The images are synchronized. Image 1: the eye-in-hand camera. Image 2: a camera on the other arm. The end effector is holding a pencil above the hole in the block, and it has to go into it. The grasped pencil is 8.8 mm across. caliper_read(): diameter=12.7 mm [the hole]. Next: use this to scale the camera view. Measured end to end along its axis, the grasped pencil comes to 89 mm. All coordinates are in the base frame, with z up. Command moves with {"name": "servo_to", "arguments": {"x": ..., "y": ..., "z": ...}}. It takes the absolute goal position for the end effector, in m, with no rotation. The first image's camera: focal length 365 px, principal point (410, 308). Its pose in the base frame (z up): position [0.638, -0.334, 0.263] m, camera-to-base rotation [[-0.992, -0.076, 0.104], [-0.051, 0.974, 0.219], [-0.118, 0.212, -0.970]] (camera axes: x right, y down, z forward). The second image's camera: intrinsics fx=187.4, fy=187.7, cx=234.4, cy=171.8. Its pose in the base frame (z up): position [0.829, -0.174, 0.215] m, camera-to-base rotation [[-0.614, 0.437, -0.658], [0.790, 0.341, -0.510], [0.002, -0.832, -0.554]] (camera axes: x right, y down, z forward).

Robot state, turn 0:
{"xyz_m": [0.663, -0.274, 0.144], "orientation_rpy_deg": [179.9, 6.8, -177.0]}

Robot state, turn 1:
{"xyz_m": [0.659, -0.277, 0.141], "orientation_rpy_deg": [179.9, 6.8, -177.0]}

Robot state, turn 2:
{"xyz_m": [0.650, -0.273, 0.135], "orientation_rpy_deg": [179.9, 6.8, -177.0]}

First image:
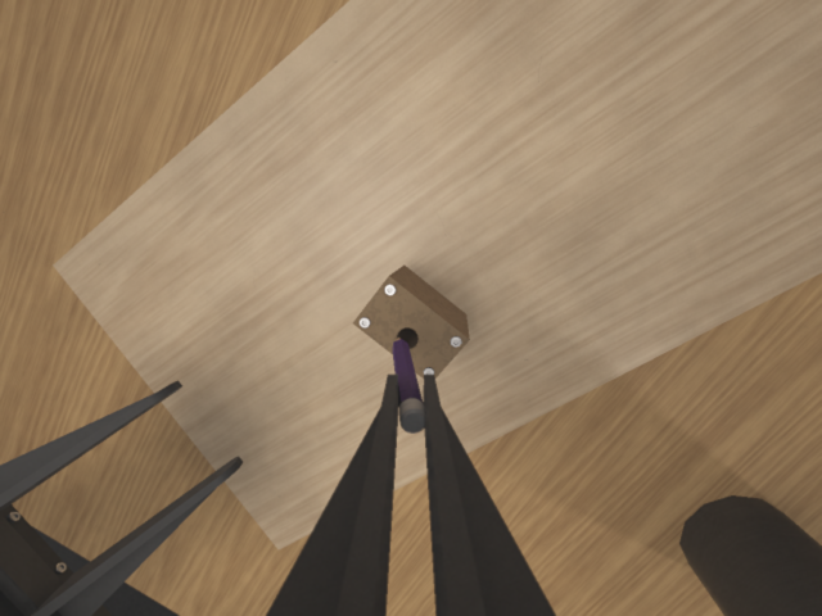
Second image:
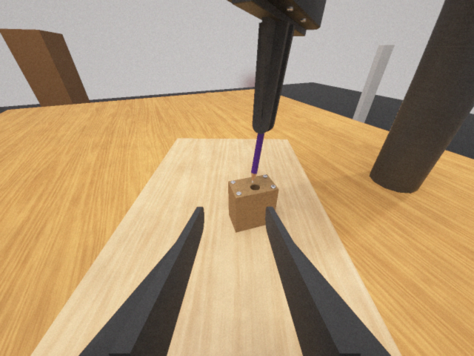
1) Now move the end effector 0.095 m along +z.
{"name": "servo_to", "arguments": {"x": 0.650, "y": -0.273, "z": 0.230}}
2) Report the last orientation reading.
[179.9, 6.8, -177.0]
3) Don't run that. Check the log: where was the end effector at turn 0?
[0.663, -0.274, 0.144]
